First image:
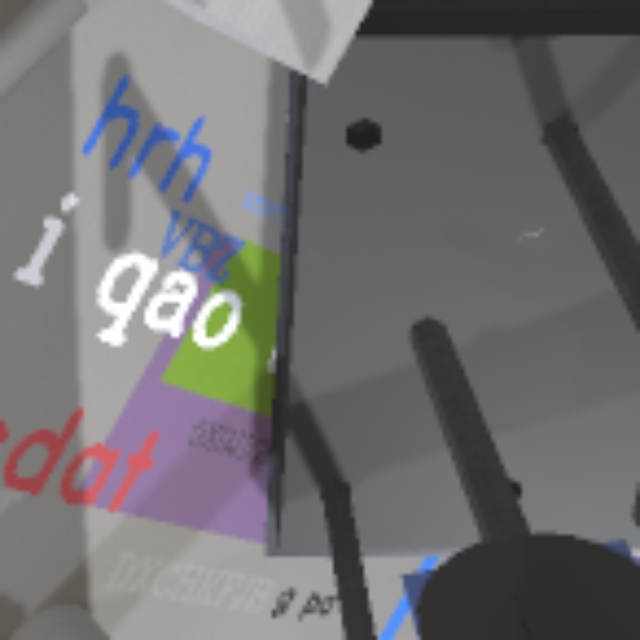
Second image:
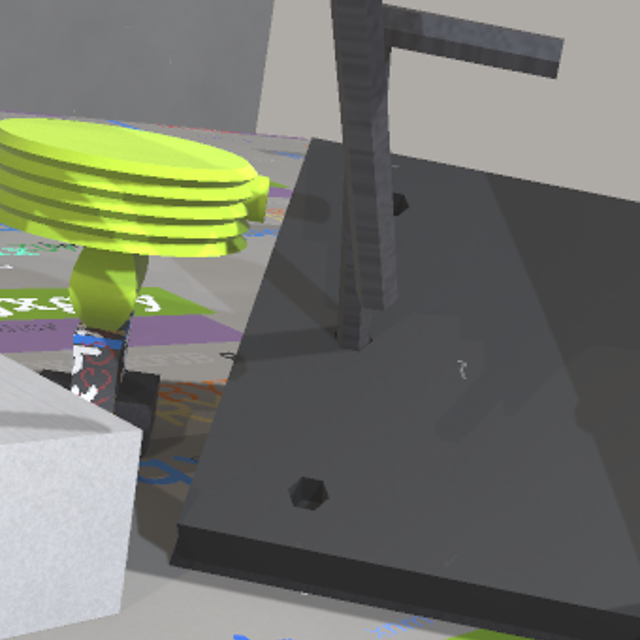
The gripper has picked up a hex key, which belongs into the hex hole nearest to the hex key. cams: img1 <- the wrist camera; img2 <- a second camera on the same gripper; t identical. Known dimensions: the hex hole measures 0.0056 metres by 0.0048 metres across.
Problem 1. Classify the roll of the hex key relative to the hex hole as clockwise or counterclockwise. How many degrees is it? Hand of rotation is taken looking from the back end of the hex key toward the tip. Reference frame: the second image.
0 deg
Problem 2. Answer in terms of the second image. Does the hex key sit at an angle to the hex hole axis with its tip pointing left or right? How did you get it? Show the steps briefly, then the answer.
Tip at [377, 297]
30 mm back along its center line: [361, 75]
If it were straight, that would be at [394, 83]
The difference has a component of 33.2 px left
At about 10.88 px/mm, that's 33.2 / 10.88 = 3.1 mm
Its back end leans asin(3.1 / 30) = 6° that way, so its tip points right
Final answer: Right
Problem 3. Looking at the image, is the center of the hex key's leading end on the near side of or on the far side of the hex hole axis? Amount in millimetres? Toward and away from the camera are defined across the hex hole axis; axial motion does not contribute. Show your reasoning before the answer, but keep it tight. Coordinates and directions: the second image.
The second image: tip at [377, 297], hex hole at [308, 493]
The first image: tip at [427, 332], hex hole at [363, 135]
Let g be the gap along the axis, d the offset away from the second image's camera, and s the offset to the right in the second image
s ≈ 7.0 mm
In the second image it looks 21.7 mm out along the axis: 0.54 g + 0.84 d - 0.03 s = 21.7
In the first image it looks 0.9 mm across the axis (right is positive): 0.99 d - 0.13 s = 0.9
Solving: g = 37.7 mm, d = 1.8 mm
Final answer: Far side, 1.8 mm
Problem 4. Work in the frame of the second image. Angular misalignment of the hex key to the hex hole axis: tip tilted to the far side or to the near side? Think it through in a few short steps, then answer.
If it were straight, the hex key would be seen about 41° from end-on
It's seen about 43° from end-on
Its back end leans 43 - 41 = 2° to the far side, so its tip points to the near side
Final answer: Near side
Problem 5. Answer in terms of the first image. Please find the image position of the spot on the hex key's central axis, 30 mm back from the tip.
[483, 478]
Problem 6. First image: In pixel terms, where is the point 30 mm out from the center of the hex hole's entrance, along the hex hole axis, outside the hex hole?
[396, 251]
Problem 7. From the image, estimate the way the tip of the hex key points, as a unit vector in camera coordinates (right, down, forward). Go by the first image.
[-0.01, -0.38, 0.92]
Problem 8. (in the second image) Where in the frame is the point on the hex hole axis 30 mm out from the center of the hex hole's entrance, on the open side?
[311, 350]
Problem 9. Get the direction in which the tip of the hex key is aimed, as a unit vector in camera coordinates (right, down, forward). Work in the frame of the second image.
[0.00, 0.60, 0.80]
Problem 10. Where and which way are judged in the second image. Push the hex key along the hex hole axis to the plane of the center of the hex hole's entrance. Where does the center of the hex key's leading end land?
[362, 484]
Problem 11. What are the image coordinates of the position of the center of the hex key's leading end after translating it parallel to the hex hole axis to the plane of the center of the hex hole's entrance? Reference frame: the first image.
[381, 176]
